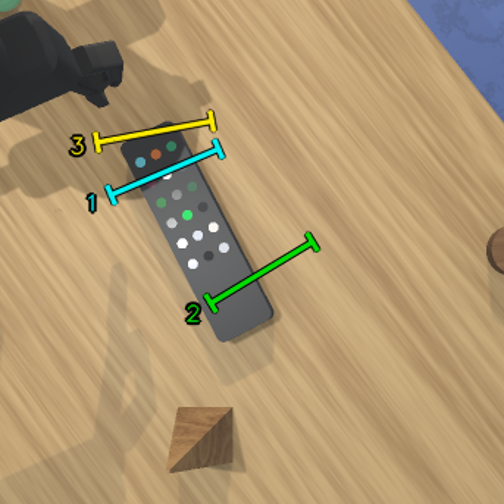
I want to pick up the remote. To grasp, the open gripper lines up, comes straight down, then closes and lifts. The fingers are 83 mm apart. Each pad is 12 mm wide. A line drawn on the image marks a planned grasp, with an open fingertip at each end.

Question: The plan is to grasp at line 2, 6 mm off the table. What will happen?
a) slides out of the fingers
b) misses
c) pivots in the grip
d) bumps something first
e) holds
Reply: d
